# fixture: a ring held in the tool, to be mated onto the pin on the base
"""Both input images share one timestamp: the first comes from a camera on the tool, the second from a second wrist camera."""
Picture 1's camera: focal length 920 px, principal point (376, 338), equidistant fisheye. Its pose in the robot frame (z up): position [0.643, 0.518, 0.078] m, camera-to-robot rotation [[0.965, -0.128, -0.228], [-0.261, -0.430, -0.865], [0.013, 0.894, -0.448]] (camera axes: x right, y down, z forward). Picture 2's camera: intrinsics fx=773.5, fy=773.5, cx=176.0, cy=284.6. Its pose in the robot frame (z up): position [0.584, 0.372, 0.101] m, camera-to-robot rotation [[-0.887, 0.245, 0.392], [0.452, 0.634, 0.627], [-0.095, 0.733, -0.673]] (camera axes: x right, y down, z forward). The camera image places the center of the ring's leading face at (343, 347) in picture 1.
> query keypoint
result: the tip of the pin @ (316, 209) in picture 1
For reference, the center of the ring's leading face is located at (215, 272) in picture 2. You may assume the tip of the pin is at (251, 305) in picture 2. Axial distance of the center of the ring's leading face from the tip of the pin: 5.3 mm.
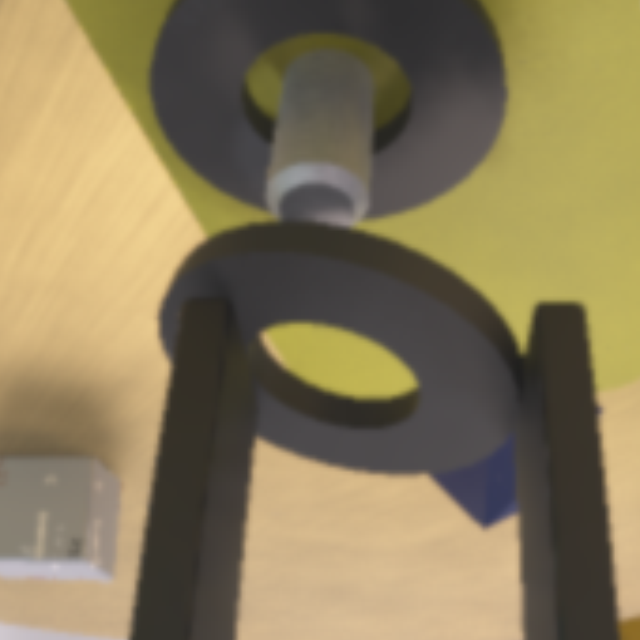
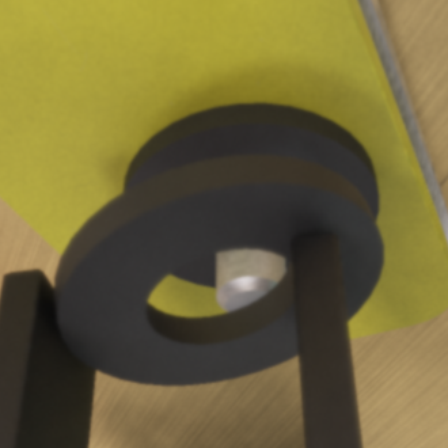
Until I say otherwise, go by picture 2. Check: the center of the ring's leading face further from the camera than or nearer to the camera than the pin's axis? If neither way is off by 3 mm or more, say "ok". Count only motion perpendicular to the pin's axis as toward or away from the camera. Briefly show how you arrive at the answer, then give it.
Picture 2: leading end at (215, 272), pin at (251, 305)
Picture 1: leading end at (343, 347), pin at (316, 209)
Let g be the gap along the axis, d the offset away from picture 2's camera, and s the offset to the right in picture 2
s ≈ -4.7 mm
In picture 2 it looks -4.2 mm out along the axis: 0.83 g + 0.55 d + 0.01 s = -4.2
In picture 1 it looks 14.6 mm out along the axis: 0.73 g - 0.68 d - 0.02 s = 14.6
Solving: g = 5.3 mm, d = -15.6 mm
Answer: nearer
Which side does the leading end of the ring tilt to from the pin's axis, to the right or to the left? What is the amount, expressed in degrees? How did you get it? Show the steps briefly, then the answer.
Leading end at (215, 272)
10 mm back along its center line: (234, 339)
If it were straight, that would be at (215, 342)
The difference has a component of 18.7 px to the right
At about 8.65 px/mm, that's 18.7 / 8.65 = 2.2 mm
Its back end leans asin(2.2 / 10) = 13° that way, so its leading end points to the left
Answer: 13° left
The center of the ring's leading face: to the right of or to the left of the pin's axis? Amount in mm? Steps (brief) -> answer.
Leading end at (215, 272), pin at (251, 305)
Gap along the axis ≈ 5.3 mm
Pushed straight on, it lands at (215, 238)
Its miss has a component of 34.8 px to the left
Scale that way ≈ 7.41 px/mm
Offset = 34.8 / 7.41 = 4.7 mm
Answer: 4.7 mm left
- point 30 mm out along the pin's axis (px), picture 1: (292, 488)
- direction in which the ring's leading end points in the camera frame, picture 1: [0.24, -0.79, 0.57]
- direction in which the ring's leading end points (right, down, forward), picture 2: [-0.19, -0.79, 0.59]
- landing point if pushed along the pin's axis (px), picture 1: (345, 308)
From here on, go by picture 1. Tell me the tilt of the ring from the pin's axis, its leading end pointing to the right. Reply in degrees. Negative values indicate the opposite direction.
12
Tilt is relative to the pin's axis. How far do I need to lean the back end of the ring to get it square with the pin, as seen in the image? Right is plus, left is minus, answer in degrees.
12°
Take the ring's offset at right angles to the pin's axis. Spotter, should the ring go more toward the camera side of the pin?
Yes
